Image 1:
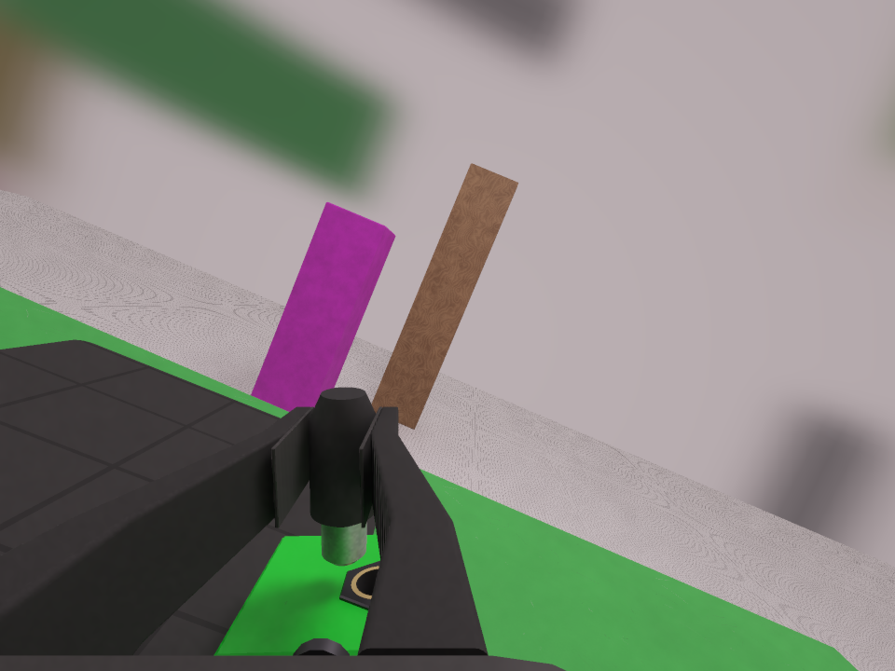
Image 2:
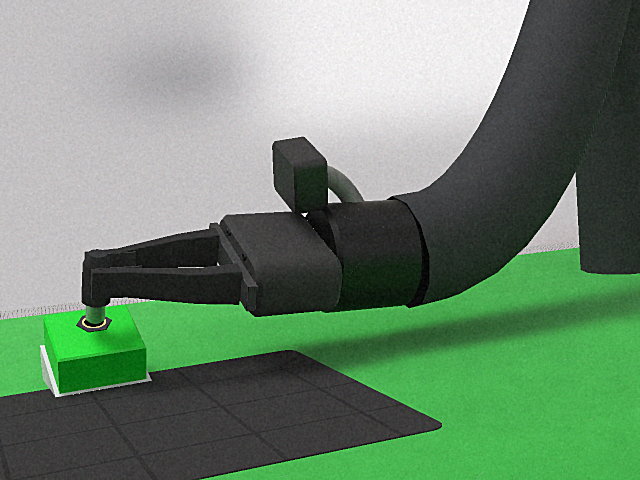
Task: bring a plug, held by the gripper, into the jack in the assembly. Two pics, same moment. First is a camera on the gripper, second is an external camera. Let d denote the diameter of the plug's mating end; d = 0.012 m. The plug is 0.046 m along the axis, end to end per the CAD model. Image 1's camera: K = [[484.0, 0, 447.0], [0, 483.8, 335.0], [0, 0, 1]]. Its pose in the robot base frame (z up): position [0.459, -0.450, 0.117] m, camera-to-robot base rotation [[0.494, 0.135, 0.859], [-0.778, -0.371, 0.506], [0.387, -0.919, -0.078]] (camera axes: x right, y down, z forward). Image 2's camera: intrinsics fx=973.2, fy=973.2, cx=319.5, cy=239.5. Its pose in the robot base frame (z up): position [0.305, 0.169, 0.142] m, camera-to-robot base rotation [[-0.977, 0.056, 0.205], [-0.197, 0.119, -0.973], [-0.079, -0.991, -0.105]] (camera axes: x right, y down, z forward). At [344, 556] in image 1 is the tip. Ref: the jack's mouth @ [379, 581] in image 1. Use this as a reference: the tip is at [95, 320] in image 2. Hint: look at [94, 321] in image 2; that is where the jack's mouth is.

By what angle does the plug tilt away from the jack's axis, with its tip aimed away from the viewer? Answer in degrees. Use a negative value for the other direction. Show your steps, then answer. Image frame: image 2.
If it were straight, the plug would be seen about 58° from end-on
It's seen about 61° from end-on
Its back end leans 61 - 58 = 3° away from the viewer, so its tip points toward the viewer
=> -3
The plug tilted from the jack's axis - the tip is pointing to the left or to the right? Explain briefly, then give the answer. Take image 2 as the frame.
Tip at [95, 320]
30 mm back along its center line: [96, 277]
If it were straight, that would be at [93, 278]
The difference has a component of 3.0 px to the right
At about 1.7 px/mm, that's 3.0 / 1.7 = 1.8 mm
Its back end leans asin(1.8 / 30) = 3° that way, so its tip points to the left
=> left
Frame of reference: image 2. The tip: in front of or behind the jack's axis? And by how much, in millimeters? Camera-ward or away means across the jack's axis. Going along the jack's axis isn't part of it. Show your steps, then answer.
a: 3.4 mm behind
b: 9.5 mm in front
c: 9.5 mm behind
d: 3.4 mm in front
Image 2: tip at [95, 320], jack at [94, 321]
Image 1: tip at [344, 556], jack at [379, 581]
Let g be the gap along the axis, d the offset away from image 2's camera, and s the offset to the right in image 2
s ≈ 0.7 mm
In image 2 it looks 0.8 mm out along the axis: 0.85 g + 0.53 d = 0.8
In image 1 it looks -9.3 mm across the axis (right is positive): 0.96 d - 0.3 s = -9.3
Solving: g = 6.8 mm, d = -9.5 mm
=> b
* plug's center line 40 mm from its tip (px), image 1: [343, 415]
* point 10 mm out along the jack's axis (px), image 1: [378, 546]
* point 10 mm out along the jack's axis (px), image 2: [93, 308]
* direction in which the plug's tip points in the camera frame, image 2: [-0.13, 0.91, 0.40]
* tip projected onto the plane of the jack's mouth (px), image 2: [95, 329]
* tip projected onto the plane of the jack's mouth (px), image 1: [344, 580]
